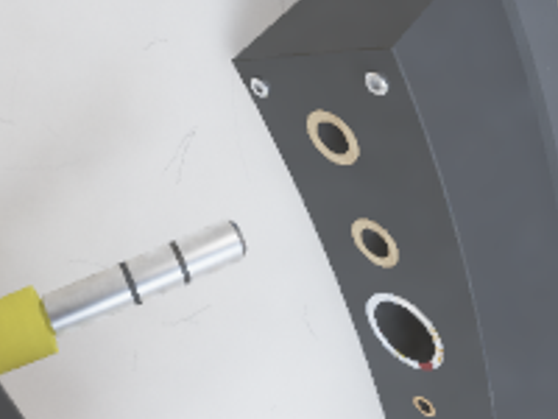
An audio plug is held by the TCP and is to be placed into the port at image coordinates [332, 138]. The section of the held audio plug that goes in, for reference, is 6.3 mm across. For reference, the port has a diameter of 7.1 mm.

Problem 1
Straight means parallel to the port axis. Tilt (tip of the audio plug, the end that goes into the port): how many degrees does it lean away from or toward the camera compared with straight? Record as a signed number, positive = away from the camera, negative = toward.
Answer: -12.9°
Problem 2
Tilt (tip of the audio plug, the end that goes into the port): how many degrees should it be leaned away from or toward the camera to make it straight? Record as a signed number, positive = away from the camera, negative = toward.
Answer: 12.9°
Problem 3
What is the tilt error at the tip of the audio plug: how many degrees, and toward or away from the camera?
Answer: 12.9° toward the camera
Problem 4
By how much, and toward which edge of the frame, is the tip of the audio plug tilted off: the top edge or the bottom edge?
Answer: 20.3° toward the bottom edge
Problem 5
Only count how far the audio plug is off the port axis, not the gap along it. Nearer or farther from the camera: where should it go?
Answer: farther
